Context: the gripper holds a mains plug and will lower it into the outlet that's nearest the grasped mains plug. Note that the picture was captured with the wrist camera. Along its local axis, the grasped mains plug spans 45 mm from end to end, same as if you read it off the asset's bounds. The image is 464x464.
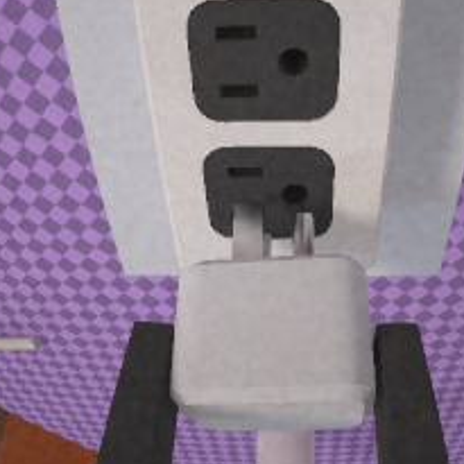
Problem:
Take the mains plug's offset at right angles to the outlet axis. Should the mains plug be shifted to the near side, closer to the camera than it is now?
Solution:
Yes

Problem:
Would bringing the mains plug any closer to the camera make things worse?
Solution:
No

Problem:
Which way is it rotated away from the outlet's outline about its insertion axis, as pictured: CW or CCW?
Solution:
CCW

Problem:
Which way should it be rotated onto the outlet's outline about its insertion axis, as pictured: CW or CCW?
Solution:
CW

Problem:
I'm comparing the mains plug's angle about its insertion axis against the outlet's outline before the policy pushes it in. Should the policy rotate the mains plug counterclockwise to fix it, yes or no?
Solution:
No.

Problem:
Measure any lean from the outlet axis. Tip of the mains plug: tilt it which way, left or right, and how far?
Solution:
2° to the right

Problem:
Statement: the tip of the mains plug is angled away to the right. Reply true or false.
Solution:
false

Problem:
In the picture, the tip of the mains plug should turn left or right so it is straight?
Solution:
right

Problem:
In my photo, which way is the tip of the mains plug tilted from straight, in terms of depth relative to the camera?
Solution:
Toward the camera

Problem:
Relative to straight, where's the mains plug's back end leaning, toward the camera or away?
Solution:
It's leaning away from the camera.

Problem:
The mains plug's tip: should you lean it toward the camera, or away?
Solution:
away

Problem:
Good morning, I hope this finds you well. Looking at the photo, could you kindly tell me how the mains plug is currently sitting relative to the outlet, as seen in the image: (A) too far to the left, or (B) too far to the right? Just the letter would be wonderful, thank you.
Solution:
B
